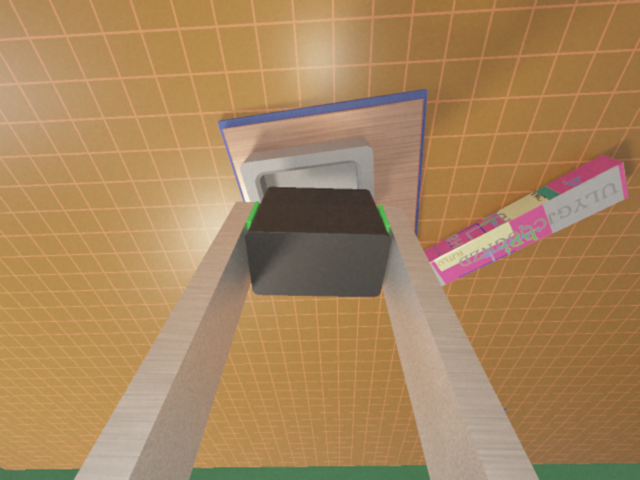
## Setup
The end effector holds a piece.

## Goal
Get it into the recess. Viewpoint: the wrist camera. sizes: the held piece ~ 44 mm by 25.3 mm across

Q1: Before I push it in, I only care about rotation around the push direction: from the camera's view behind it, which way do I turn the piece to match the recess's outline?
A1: Counterclockwise
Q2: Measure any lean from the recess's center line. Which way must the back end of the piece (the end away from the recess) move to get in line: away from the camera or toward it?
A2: Away from the camera
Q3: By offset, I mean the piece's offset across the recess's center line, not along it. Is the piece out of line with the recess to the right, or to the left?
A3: right
